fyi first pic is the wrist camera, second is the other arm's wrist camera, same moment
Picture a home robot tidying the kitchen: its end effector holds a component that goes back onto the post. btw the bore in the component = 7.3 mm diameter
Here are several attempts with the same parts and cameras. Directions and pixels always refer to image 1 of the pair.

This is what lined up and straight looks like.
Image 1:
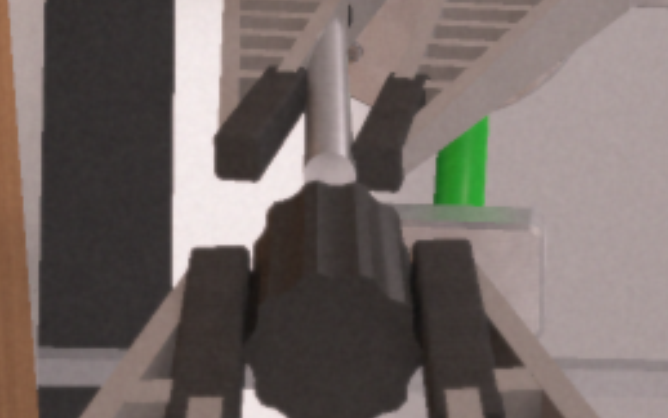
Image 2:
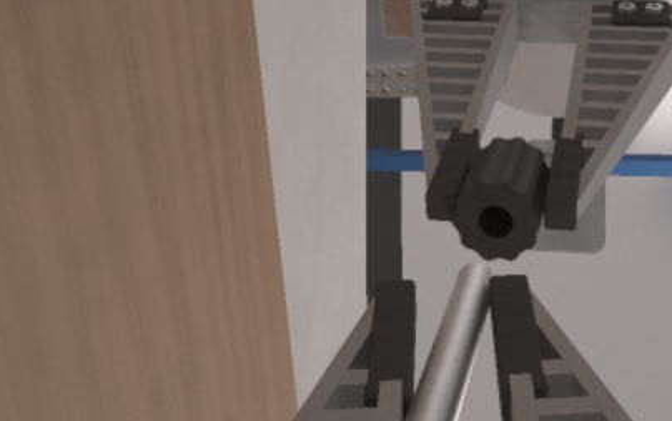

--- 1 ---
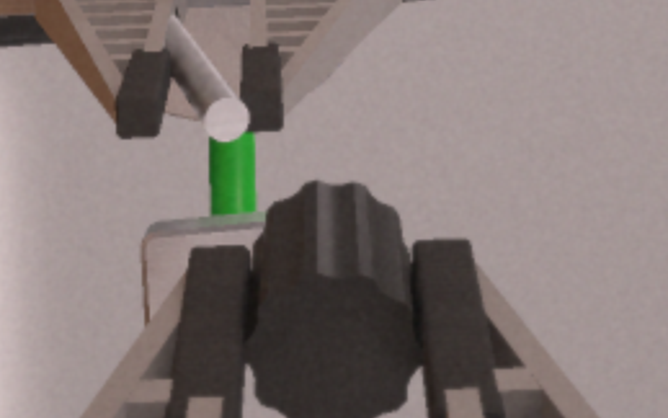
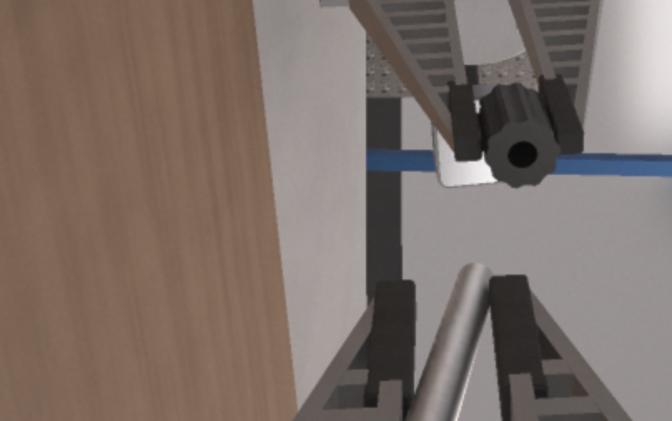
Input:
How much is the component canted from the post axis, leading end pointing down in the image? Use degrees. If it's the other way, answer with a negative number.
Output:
-4.1

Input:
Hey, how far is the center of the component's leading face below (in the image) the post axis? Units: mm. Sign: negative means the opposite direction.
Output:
0

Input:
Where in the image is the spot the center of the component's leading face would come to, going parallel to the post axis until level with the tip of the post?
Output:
(234, 118)
